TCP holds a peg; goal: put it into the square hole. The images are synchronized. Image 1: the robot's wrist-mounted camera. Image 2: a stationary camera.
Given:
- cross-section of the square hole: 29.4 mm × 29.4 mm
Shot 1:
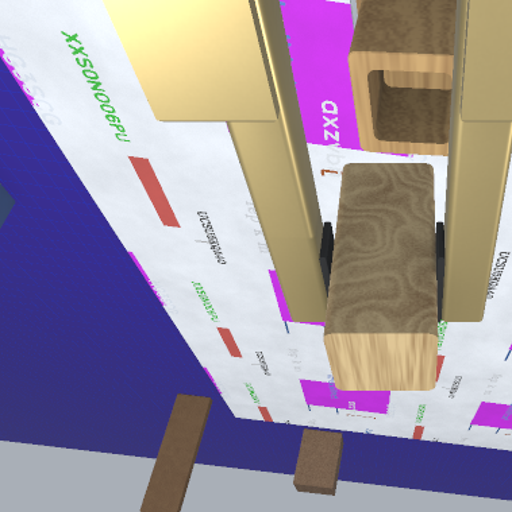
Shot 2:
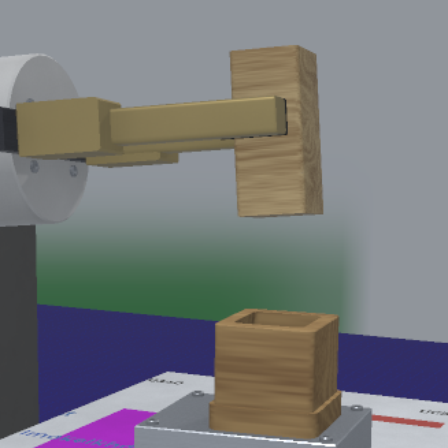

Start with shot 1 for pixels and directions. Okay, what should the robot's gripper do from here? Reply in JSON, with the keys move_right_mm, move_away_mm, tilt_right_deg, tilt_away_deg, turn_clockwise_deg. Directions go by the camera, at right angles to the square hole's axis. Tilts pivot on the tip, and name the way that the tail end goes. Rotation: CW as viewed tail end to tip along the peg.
{"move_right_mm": 2.3, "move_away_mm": -1.5, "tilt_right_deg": -5, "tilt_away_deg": 7, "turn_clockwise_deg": -1}

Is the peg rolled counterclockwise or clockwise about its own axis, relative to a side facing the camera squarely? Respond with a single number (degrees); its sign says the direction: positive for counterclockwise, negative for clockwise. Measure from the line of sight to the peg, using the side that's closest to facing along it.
+4
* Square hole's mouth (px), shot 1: [410, 109]
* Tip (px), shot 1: [389, 199]
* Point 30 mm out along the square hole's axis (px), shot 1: [401, 169]
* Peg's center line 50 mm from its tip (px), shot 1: [385, 321]
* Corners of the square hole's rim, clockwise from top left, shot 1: [366, 69], [453, 73], [450, 144], [374, 140]
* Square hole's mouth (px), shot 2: [278, 319]
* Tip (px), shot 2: [281, 215]
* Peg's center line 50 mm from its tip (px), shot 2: [275, 88]
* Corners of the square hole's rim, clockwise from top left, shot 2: [232, 322], [255, 311], [322, 316], [303, 327]
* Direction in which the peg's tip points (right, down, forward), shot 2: [0.05, 1.00, 0.06]
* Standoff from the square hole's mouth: 42.6 mm
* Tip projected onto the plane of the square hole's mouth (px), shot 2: [279, 320]
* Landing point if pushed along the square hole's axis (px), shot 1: [404, 111]
